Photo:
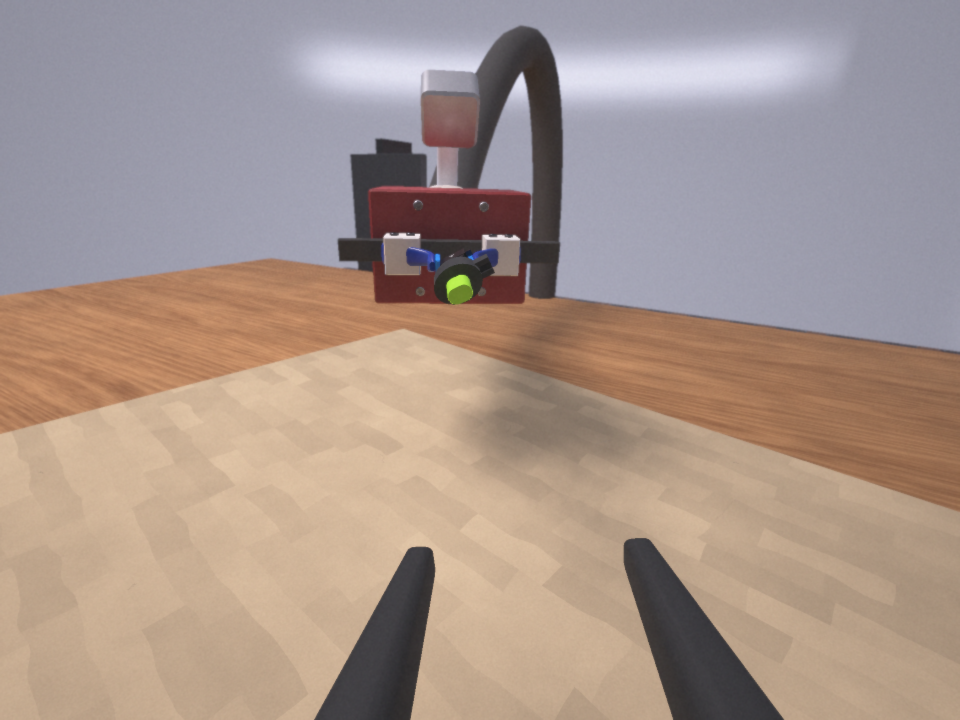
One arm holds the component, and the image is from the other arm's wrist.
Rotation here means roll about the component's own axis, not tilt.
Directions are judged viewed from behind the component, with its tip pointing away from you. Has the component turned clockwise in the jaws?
Yes
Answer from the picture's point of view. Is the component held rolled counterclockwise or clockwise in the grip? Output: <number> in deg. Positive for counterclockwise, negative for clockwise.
27
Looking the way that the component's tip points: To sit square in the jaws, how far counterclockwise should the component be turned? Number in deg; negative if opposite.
27
